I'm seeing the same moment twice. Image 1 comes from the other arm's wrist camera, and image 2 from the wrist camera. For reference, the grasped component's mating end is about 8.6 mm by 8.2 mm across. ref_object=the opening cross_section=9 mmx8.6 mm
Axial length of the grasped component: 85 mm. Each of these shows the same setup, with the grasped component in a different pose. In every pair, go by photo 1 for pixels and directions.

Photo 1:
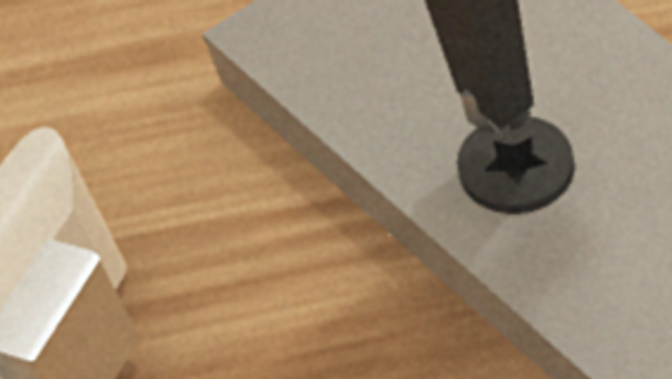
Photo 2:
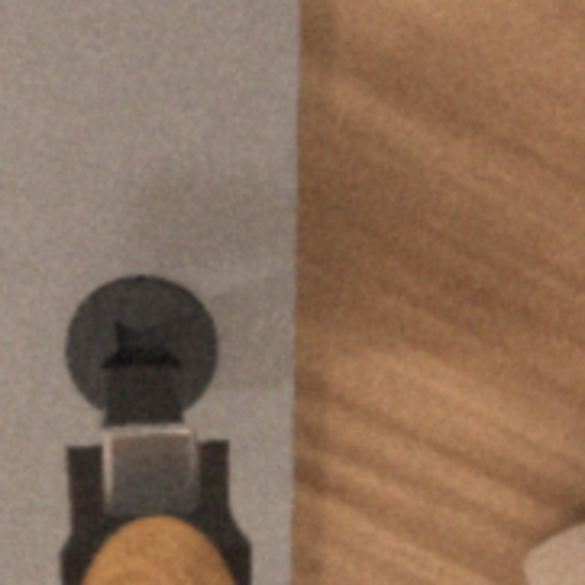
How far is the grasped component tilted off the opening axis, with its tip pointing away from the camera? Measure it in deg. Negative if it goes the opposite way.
3
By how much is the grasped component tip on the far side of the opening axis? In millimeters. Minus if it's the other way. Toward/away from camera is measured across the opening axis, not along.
1
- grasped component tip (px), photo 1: (502, 123)
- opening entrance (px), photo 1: (515, 159)

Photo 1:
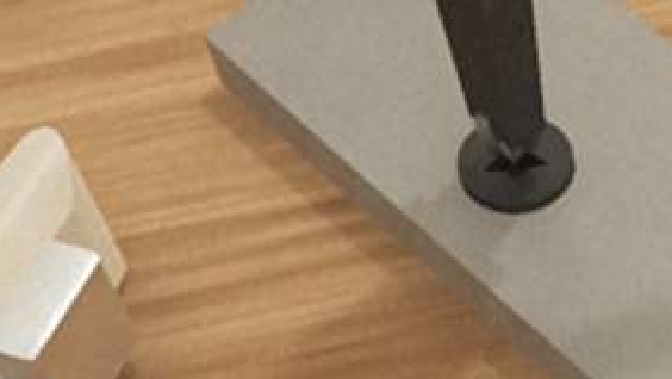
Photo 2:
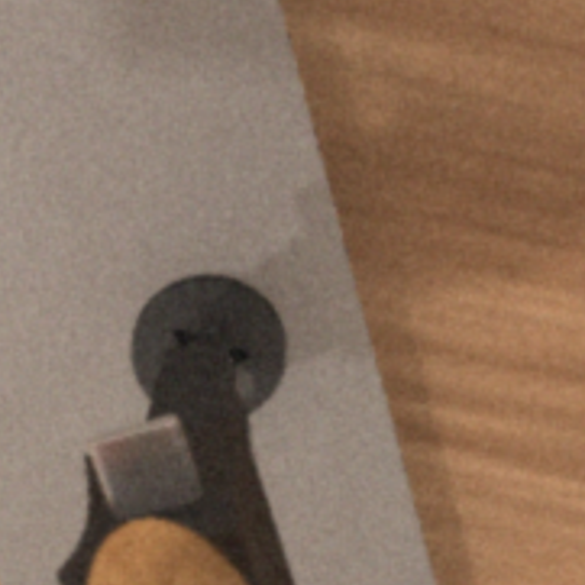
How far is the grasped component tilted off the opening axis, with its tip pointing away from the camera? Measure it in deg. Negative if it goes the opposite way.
0
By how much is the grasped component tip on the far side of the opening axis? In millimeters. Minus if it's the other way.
0
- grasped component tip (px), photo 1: (513, 148)
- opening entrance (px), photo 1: (515, 159)

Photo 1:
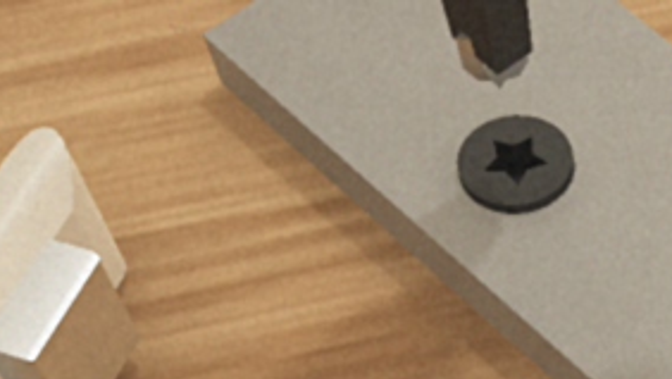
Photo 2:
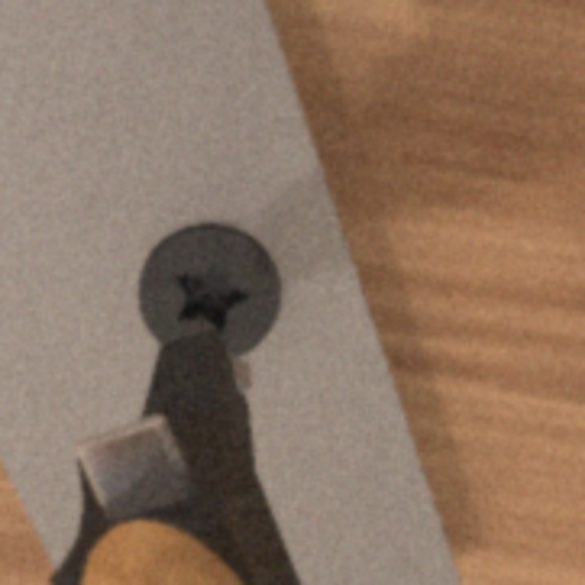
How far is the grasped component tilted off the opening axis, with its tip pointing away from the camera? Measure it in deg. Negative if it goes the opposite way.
0
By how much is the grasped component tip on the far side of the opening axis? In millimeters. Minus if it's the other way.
0
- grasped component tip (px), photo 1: (498, 73)
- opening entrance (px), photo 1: (515, 159)

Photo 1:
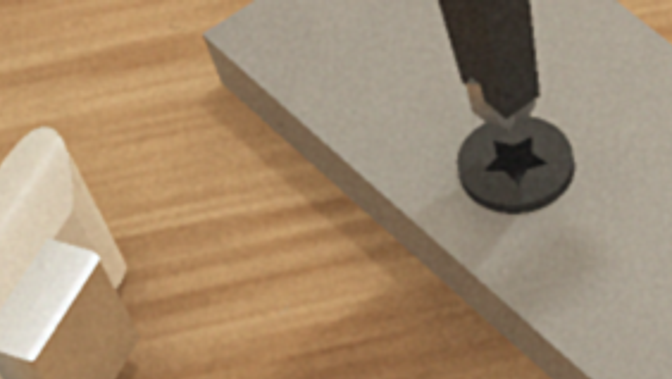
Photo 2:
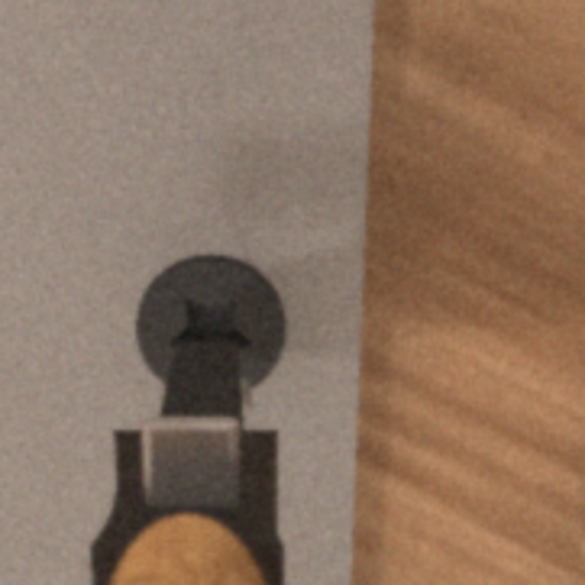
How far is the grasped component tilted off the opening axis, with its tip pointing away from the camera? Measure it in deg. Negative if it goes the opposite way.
0
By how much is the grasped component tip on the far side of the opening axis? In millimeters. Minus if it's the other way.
0
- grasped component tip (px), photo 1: (506, 116)
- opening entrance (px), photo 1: (515, 159)

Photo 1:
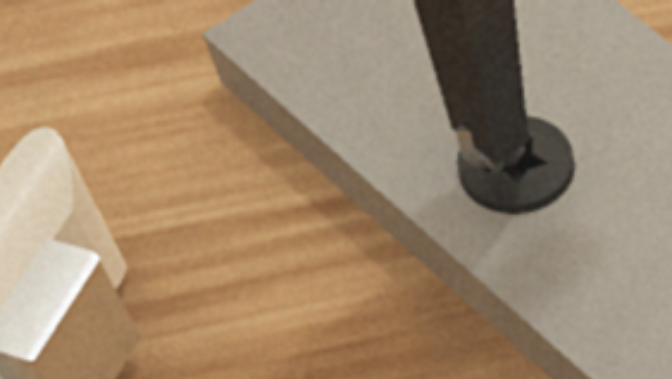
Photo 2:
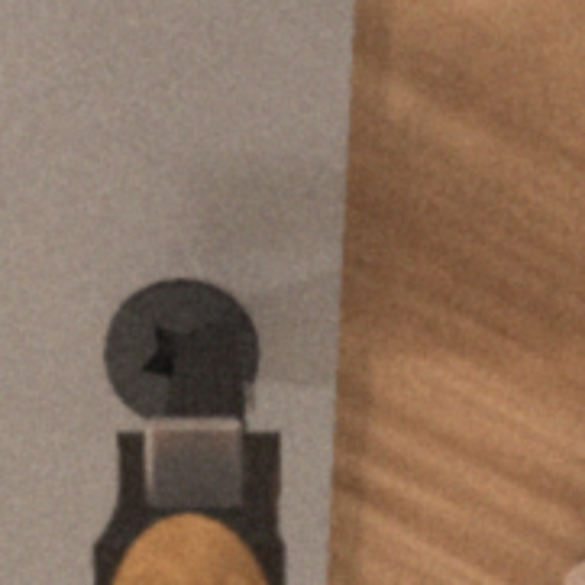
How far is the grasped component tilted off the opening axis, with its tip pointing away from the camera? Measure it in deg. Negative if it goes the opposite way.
0
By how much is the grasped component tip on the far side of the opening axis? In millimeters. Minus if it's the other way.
-2
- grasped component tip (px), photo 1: (495, 160)
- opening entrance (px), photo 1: (515, 159)

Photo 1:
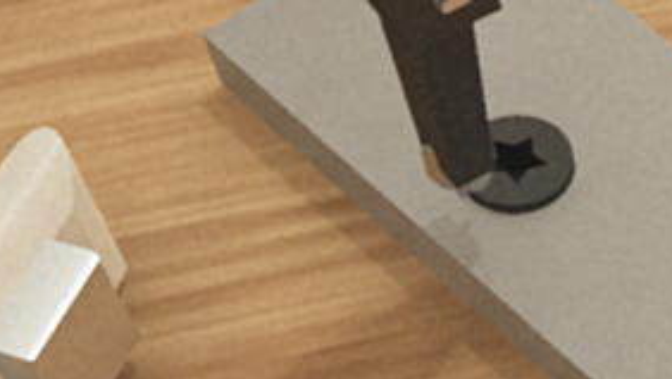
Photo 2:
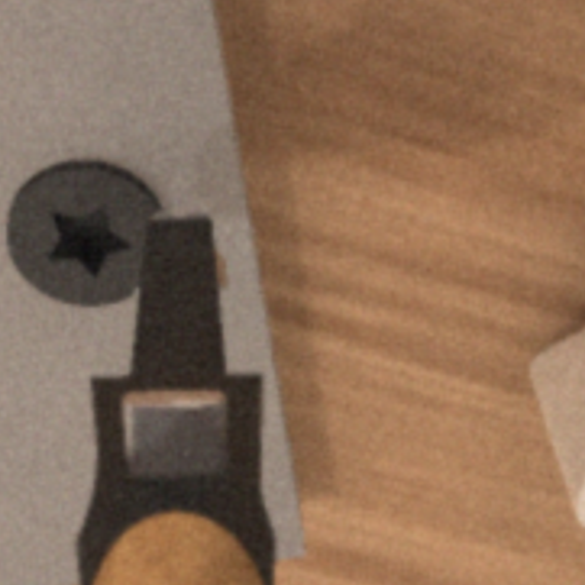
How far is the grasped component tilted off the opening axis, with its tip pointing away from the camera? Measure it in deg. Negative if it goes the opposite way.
0
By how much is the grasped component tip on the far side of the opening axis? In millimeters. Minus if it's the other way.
-7
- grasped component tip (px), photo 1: (464, 183)
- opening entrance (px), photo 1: (515, 159)
